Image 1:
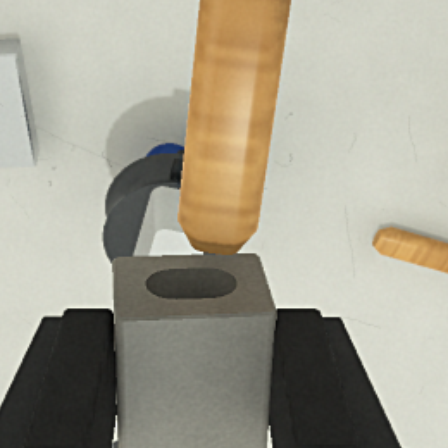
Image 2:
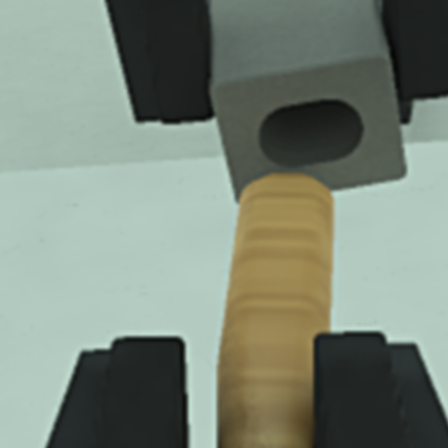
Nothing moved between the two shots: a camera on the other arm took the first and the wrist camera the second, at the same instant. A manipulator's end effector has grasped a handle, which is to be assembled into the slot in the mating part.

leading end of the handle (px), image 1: x=214, y=246
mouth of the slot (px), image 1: x=191, y=283
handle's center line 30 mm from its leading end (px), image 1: x=239, y=47
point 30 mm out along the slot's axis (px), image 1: x=194, y=83
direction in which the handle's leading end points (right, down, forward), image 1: [-0.12, 0.87, 0.48]
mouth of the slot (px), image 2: x=310, y=133
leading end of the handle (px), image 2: x=288, y=188
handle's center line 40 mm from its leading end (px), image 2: x=271, y=388
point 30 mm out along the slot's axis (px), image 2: x=324, y=259
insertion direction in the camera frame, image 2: [-0.05, -0.56, 0.82]
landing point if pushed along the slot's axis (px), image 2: x=287, y=177
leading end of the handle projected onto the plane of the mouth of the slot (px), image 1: x=214, y=263

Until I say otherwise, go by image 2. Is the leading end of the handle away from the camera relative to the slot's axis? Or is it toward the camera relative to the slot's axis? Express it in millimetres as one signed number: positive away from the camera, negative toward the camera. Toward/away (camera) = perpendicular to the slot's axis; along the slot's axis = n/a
5.9

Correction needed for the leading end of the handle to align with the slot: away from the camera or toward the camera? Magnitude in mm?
toward, 5.9 mm

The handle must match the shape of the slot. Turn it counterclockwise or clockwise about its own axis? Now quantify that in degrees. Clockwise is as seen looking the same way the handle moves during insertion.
counterclockwise, 10 degrees

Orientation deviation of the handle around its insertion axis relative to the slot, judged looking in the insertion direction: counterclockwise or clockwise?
clockwise

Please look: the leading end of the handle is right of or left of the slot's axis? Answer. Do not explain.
left

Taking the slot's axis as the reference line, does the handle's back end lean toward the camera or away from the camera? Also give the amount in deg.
away, 2 degrees

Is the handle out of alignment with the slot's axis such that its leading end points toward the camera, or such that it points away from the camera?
toward

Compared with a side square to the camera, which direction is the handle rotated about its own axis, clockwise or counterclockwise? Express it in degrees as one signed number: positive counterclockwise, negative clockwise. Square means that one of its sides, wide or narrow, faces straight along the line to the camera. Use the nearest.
5

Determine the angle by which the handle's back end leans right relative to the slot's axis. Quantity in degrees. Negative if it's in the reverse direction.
-5

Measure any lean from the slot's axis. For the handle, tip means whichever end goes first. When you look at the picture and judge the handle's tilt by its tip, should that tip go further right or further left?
The tip should go further left.

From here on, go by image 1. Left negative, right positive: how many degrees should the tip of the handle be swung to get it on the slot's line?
5°
